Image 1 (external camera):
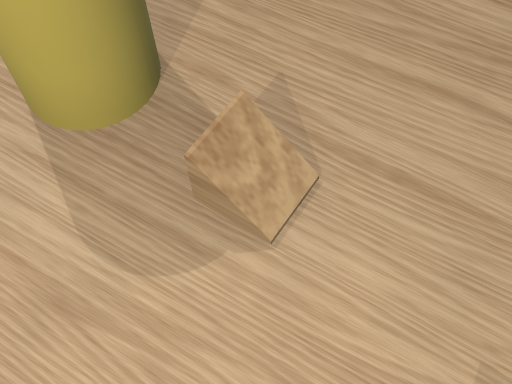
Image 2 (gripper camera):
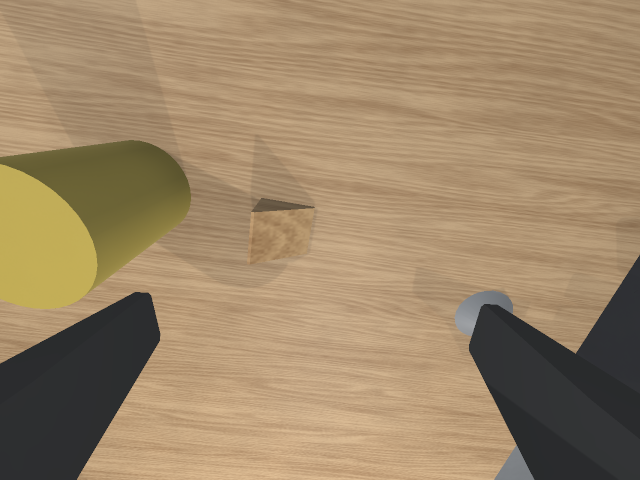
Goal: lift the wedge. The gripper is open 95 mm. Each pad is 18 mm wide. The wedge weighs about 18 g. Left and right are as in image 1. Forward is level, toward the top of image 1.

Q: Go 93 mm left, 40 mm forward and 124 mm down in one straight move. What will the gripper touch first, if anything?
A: The plastic cylinder
